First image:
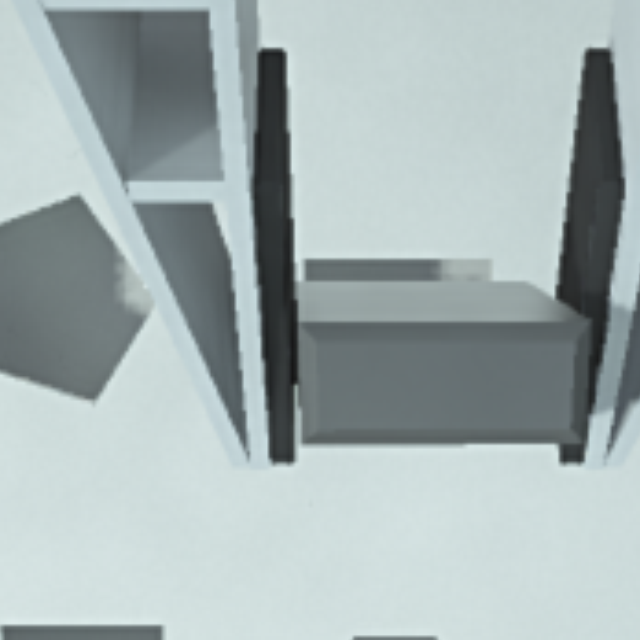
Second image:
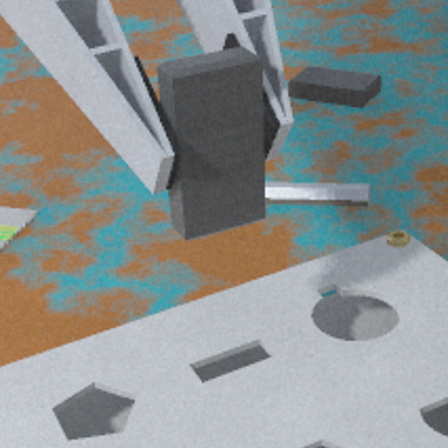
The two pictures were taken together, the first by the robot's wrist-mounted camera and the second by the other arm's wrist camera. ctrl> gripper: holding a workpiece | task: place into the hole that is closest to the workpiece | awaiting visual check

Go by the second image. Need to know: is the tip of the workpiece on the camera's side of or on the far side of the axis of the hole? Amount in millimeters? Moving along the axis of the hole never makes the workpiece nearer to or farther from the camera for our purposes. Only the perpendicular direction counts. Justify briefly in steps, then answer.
Tip at [218, 226], hole at [232, 360]
Gap along the axis ≈ 38.3 mm
Pushed straight in, it lands at [231, 357]
Its miss has a component of 2.4 px away from the camera
Scale that way ≈ 2.47 px/mm
Offset = 2.4 / 2.47 = 1.0 mm
Final answer: far side, 1.0 mm
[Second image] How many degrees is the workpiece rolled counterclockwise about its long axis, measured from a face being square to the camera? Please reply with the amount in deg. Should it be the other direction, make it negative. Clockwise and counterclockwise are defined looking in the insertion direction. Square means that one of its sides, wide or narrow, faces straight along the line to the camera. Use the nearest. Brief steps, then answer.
Across its tip, its midline runs from [183, 235] to [253, 216]
Square to the camera, that would run from [180, 228] to [257, 224]
So it's rolled about 24° counterclockwise
Final answer: 24
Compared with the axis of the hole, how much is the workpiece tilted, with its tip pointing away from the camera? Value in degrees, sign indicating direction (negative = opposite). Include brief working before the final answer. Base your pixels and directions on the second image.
If it were straight, the workpiece would be seen about 60° from end-on
It's seen about 61° from end-on
Its tail end leans 61 - 60 = 1° away from the camera, so its tip points towards the camera
Final answer: -1
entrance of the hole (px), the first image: [397, 302]
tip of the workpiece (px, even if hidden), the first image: [409, 329]
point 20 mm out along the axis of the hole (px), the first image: [401, 320]
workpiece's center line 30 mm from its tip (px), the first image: [436, 371]
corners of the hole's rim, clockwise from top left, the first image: [303, 259], [492, 259], [490, 343], [304, 343]
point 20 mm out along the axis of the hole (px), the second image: [225, 295]
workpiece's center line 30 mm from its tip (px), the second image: [211, 97]
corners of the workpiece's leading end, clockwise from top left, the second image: [178, 230], [247, 211], [258, 221], [188, 241]
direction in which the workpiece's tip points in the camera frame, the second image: [0.04, 0.81, 0.59]
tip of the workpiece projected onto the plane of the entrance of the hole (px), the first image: [401, 293]
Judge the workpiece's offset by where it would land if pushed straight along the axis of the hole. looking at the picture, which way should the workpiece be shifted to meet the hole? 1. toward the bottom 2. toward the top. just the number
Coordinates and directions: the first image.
1
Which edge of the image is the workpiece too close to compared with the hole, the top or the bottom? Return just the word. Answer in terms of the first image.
top
